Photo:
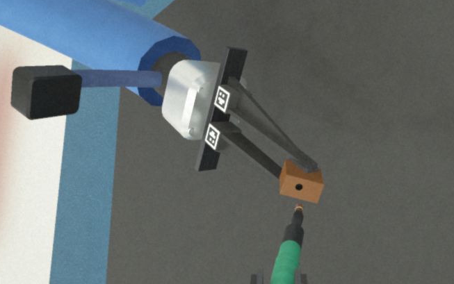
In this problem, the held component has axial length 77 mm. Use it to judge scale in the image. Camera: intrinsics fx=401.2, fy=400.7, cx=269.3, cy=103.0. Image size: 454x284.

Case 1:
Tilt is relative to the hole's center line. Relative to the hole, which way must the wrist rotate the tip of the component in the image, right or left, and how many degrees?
Left, 10 degrees
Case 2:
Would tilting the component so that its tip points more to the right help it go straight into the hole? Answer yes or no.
no
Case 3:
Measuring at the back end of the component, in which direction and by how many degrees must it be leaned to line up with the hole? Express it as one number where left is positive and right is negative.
-10°
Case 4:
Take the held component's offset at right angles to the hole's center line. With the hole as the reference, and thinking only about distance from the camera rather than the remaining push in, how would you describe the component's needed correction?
Further from the camera
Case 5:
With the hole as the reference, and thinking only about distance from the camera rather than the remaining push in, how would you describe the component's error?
Closer to the camera than the target
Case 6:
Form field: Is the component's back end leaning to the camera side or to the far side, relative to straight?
The back end leans 3° to the camera side.
